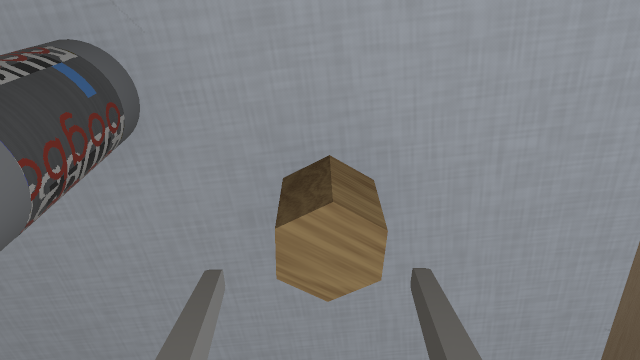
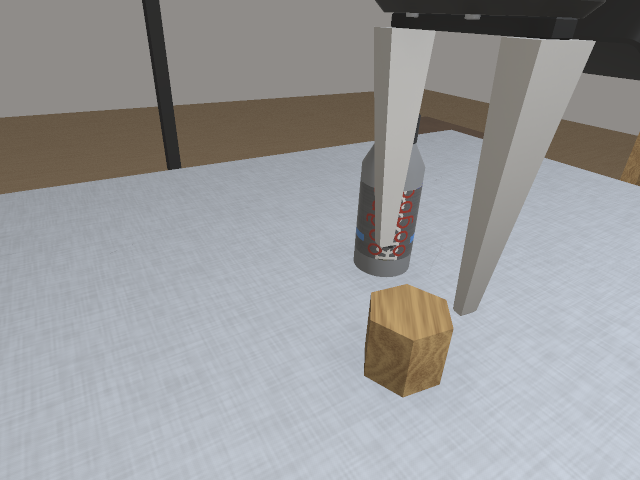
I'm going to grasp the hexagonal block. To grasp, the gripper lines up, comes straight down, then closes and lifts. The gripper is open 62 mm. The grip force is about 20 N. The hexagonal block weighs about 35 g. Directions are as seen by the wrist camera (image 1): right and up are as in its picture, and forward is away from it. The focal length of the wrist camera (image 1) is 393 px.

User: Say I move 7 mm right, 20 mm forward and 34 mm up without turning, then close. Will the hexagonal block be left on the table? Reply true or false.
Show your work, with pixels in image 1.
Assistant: Open fingertips: [255, 176] and [417, 175]
Their height above the table: 24 mm
Way in: clear.
The fingers overlap it by 16 mm from their tips.
They only catch its edge, so the first finger pushes it aside.
Answer: true

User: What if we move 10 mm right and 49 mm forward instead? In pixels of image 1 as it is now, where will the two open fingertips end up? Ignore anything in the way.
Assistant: [272, 250] and [408, 249]

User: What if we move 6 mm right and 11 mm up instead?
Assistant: [243, 243] and [430, 241]
